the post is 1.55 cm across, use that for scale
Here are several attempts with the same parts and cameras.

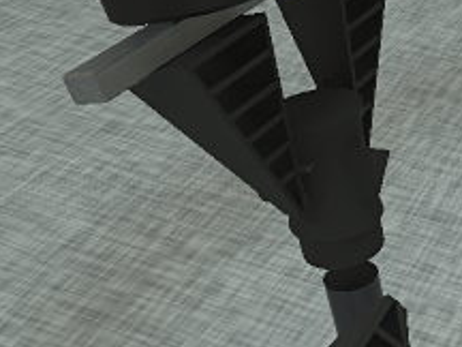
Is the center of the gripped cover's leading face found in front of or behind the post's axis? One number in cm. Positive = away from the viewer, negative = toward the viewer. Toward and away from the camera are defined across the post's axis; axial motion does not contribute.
0.0
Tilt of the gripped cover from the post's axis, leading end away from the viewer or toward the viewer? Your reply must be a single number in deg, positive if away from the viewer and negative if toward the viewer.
0
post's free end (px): (350,275)
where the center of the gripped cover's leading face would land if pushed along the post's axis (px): (350,275)
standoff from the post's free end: 0.9 cm

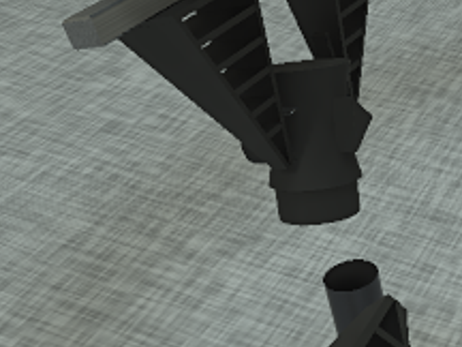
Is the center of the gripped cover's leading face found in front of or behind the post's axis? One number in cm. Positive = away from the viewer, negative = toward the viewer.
+1.0
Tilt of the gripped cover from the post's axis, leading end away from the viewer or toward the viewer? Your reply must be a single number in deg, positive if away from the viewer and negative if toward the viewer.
-14
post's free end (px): (350,275)
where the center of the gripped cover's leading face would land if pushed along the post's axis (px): (331,259)
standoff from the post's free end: 1.5 cm

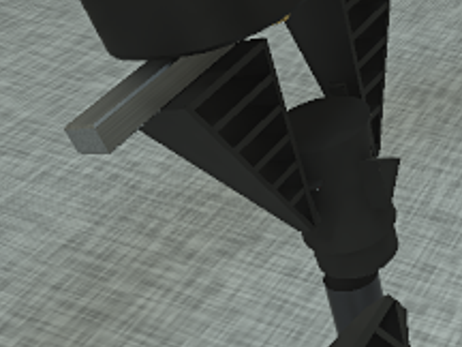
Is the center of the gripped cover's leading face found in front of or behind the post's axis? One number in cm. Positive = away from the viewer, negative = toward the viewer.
-0.3
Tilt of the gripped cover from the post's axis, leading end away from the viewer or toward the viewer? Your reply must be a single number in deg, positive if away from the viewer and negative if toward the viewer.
+4
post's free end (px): (350,275)
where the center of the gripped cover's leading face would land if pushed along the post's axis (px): (363,277)
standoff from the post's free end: 0.8 cm

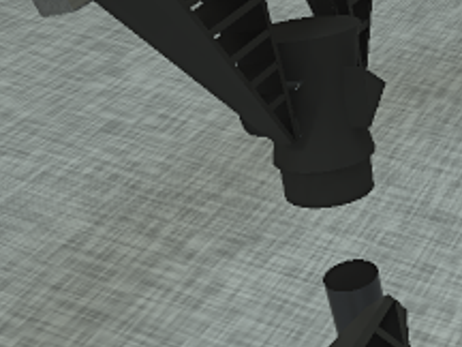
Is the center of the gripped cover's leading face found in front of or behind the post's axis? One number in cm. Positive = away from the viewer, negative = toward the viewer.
-0.6
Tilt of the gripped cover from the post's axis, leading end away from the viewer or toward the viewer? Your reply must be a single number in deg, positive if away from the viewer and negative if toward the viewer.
-7
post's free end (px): (350,275)
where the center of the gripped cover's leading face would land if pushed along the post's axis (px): (352,287)
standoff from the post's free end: 2.9 cm

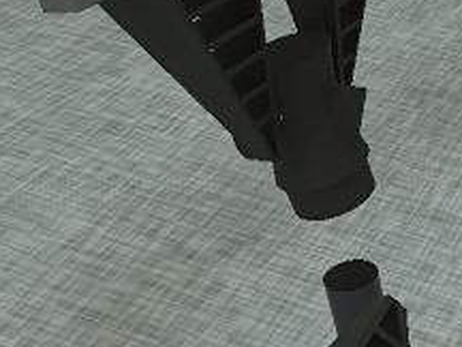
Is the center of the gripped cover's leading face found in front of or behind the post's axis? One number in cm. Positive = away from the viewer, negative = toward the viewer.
+0.2
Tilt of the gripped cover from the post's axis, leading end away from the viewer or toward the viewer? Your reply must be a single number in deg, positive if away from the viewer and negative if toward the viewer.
-1
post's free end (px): (350,275)
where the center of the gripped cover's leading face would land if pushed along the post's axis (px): (352,271)
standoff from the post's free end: 2.3 cm

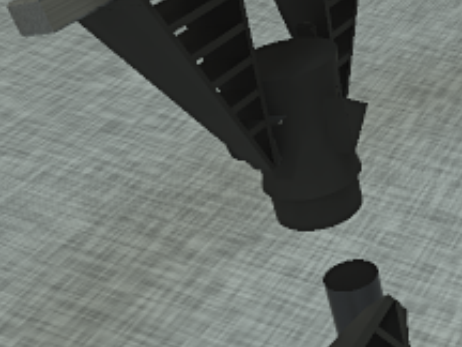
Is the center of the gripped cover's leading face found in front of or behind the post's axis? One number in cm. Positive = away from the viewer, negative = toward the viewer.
-0.4
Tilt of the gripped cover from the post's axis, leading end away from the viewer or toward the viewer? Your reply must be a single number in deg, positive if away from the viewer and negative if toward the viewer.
0
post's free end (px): (350,275)
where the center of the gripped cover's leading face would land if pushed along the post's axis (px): (339,286)
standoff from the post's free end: 2.4 cm

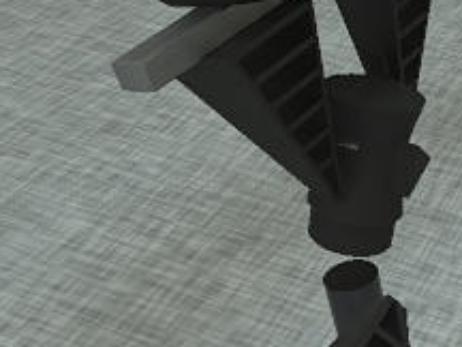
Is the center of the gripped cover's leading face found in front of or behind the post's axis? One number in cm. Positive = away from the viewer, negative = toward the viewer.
-0.2
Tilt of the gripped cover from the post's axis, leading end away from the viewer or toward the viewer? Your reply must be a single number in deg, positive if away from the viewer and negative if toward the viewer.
-1
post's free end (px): (350,275)
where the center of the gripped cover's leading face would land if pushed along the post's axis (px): (359,276)
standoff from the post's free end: 1.3 cm

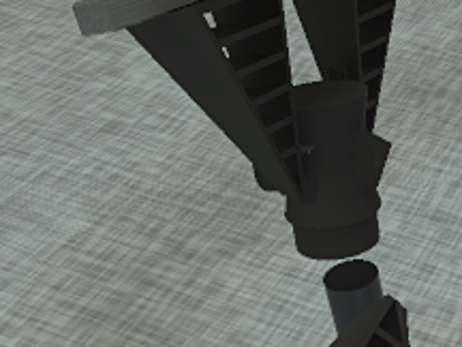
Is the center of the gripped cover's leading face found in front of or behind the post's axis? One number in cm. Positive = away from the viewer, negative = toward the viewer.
-0.2
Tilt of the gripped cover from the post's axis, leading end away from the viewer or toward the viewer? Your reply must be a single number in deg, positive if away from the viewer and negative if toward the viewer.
-7
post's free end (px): (350,275)
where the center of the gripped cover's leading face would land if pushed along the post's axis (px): (347,279)
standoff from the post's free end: 1.2 cm
